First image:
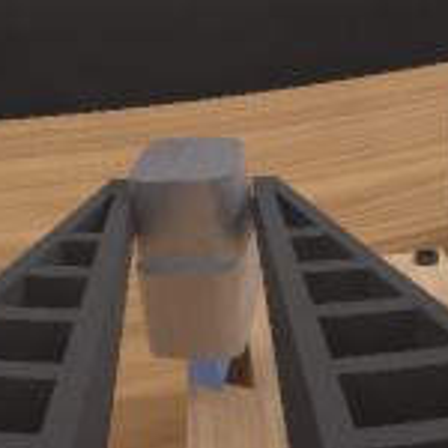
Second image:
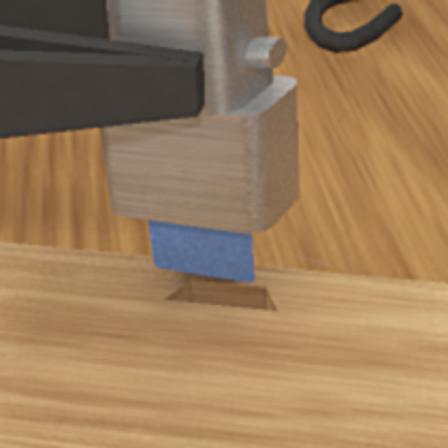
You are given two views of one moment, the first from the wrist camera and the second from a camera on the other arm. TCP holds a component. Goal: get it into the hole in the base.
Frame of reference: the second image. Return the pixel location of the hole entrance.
(224, 294)
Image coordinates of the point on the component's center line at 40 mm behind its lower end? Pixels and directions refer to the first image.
(189, 171)
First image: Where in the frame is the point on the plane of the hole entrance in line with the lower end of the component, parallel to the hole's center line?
(214, 372)
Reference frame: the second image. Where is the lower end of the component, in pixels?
(211, 267)
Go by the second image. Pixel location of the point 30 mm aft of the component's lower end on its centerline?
(193, 72)
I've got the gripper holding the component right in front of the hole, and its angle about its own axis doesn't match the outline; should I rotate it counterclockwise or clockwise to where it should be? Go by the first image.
Rotate it 12° counterclockwise.
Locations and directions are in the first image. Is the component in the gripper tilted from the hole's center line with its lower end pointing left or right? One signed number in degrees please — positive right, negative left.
5
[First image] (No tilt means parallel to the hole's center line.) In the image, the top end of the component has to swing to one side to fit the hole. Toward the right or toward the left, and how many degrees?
Toward the right, 5°
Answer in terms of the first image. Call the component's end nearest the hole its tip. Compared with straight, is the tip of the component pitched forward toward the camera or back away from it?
The tip is pitched back away from the camera.
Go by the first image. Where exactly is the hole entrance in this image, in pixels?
(235, 364)
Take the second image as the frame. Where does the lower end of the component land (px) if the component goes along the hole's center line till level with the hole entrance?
(212, 278)
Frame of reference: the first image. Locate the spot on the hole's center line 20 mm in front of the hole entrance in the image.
(236, 272)
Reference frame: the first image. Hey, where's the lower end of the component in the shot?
(214, 364)
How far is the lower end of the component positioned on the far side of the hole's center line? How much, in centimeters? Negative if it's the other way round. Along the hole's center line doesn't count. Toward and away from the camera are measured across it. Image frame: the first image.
-0.31
